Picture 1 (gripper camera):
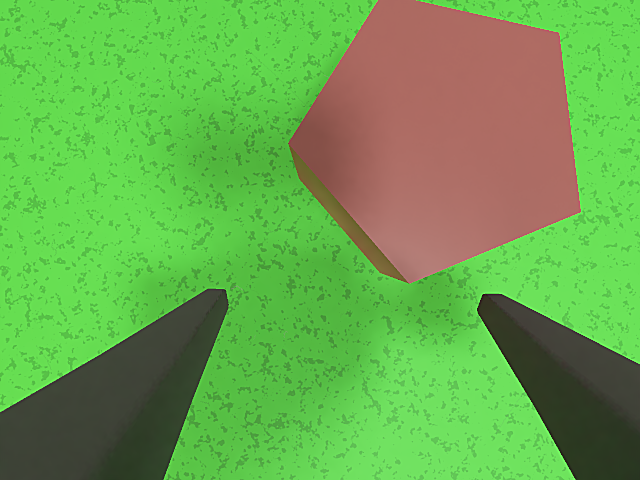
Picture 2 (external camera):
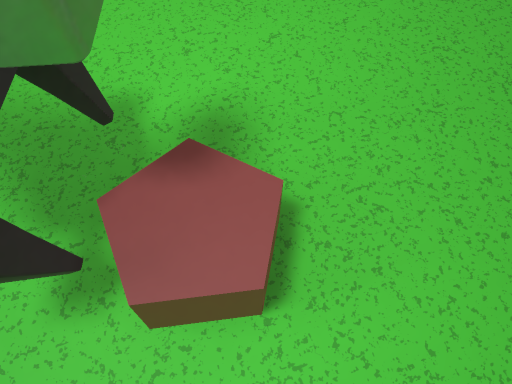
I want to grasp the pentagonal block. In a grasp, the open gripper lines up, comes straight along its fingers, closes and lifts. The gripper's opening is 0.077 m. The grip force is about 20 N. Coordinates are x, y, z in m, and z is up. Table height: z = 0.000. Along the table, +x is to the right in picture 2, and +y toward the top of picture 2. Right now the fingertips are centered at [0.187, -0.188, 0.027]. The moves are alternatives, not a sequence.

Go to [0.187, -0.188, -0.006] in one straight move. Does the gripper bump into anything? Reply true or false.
true

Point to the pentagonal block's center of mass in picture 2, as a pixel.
[197, 234]

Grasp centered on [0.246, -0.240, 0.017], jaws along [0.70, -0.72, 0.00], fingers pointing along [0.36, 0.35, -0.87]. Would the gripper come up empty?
Yes.
